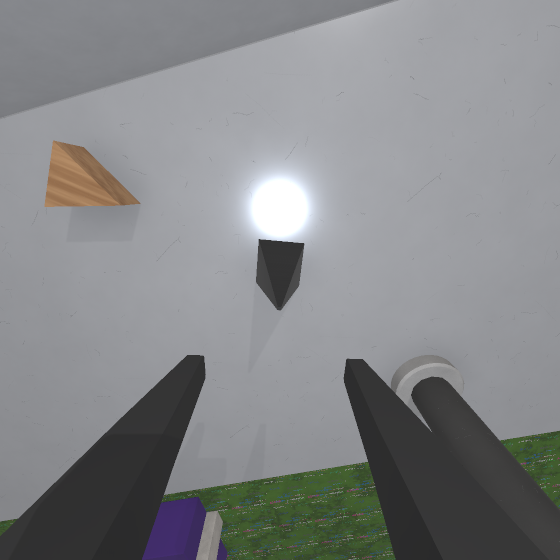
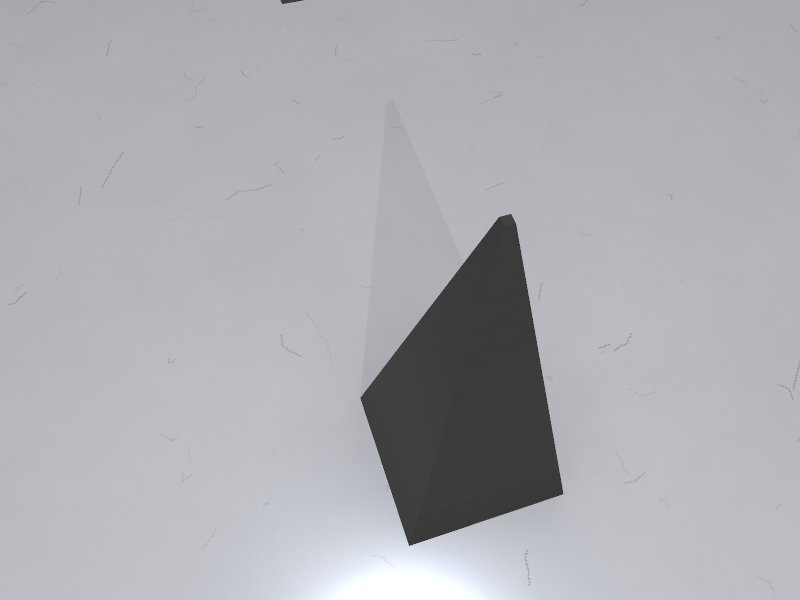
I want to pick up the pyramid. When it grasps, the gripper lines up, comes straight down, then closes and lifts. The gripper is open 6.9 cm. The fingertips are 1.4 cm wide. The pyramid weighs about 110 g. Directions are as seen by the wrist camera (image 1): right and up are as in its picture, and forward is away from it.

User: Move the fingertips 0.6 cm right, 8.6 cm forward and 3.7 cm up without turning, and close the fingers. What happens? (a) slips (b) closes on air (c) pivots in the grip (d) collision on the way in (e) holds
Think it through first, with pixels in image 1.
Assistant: Open fingertips: [242, 285] and [325, 287]
Their height above the table: 9.1 cm
Way in: clear.
The fingers overlap it by 3.0 cm from their tips.
Width at the pads: 1.5 cm
Once gripped, the pads press on it about 10° from head-on.
Weight: about 110 g
Center of mass: [279, 271], 0.3 cm horizontally from the middle of where it's gripped
The pads can hold that.
Answer: e

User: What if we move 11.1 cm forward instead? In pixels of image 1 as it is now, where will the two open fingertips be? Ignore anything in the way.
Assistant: [240, 325] and [314, 327]

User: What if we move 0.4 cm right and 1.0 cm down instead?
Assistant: [213, 385] and [353, 388]

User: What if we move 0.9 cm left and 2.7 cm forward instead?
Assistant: [203, 350] and [318, 353]

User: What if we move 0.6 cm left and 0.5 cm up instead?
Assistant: [193, 354] and [333, 357]
